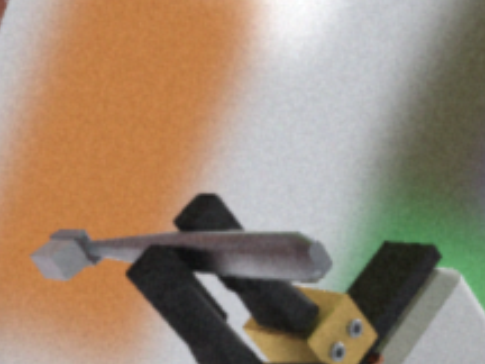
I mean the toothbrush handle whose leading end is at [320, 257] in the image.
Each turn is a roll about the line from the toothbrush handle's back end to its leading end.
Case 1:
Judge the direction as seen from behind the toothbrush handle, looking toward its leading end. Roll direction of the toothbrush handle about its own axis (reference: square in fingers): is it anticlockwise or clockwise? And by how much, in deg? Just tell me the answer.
9 degrees anticlockwise

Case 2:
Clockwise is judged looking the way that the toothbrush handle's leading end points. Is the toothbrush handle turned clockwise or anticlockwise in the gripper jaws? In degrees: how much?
9 degrees anticlockwise
